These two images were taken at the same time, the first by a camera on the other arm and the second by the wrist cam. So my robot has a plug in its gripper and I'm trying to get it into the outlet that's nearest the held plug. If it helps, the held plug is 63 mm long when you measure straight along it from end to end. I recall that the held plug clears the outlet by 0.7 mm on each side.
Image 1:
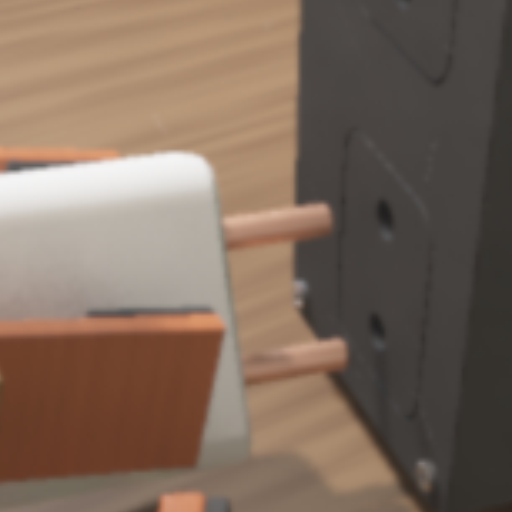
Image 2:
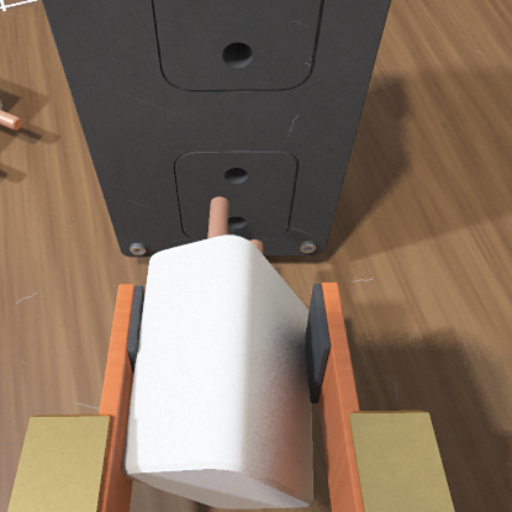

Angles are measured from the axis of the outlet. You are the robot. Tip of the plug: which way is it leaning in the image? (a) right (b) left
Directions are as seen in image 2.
a
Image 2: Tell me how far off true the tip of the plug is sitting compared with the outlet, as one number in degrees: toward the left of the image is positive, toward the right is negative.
-3°
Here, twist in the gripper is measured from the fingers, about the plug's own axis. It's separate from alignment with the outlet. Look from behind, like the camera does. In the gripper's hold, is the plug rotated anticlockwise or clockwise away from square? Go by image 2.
It's rotated anticlockwise by 27 degrees.
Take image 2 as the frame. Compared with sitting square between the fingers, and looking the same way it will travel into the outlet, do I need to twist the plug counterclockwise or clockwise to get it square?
clockwise
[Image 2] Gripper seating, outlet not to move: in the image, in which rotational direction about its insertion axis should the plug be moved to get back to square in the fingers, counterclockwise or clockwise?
Clockwise
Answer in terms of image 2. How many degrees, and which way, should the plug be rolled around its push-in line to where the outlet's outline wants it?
27° clockwise.
